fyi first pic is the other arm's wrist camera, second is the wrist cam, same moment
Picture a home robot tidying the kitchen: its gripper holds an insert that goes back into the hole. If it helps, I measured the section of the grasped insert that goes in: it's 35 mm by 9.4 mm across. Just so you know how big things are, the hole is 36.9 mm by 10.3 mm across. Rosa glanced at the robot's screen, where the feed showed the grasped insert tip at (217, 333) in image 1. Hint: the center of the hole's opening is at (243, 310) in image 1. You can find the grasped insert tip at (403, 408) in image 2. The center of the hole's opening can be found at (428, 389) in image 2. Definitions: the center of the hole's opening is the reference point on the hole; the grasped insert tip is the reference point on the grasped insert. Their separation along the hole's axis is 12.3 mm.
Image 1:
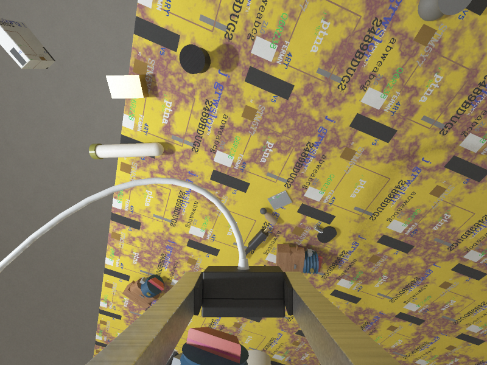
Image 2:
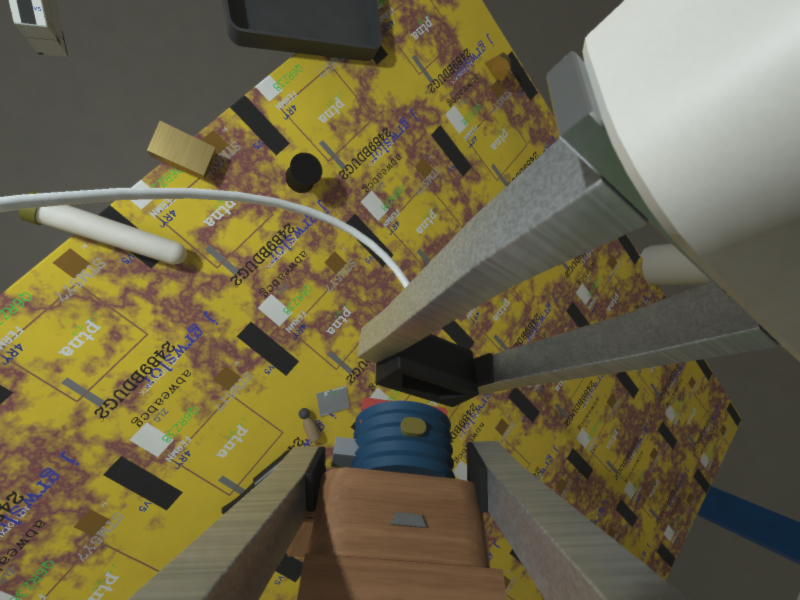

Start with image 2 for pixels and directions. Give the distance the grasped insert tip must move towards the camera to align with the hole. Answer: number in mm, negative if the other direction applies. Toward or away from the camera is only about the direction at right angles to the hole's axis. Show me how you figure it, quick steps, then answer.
Image 2: tip at (403, 408), hole at (428, 389)
Image 1: tip at (217, 333), hole at (243, 310)
Let g be the gap along the axis, d the offset away from image 2's camera, and s the offset to the right in image 2
s ≈ -11.4 mm
In image 2 it looks 7.0 mm out along the axis: 0.91 g + 0.42 d + 0.02 s = 7.0
In image 1 it looks 11.6 mm out along the axis: 0.94 g - 0.26 d + 0.21 s = 11.6
Solving: g = 12.3 mm, d = -9.4 mm
So: -9.4

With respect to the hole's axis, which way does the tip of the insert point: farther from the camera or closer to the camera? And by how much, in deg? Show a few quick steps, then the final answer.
If it were straight, the insert would be seen about 68° from end-on
It's seen about 59° from end-on
Its tail end leans 68 - 59 = 9° closer to the camera, so its tip points farther from the camera
So: farther, 9°

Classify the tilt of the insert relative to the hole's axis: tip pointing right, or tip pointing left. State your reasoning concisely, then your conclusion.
Tip at (403, 408)
50 mm back along its center line: (400, 548)
If it were straight, that would be at (405, 552)
The difference has a component of 4.4 px left
At about 3.07 px/mm, that's 4.4 / 3.07 = 1.4 mm
Its tail end leans asin(1.4 / 50) = 2° that way, so its tip points right
So: right

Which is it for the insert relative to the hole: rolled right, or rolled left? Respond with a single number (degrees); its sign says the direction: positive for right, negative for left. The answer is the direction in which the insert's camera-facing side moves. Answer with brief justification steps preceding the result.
Across its tip, its midline runs from (364, 403) to (440, 413)
Matched to the hole, that would run from (370, 394) to (433, 420)
So it's rolled about 24° left
So: -24
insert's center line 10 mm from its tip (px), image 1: (215, 353)
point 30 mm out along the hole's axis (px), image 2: (433, 458)
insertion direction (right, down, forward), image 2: [-0.01, -0.79, 0.62]
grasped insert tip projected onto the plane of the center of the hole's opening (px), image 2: (402, 381)
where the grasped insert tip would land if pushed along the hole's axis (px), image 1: (218, 310)

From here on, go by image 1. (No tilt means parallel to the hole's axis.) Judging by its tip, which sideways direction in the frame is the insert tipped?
Right
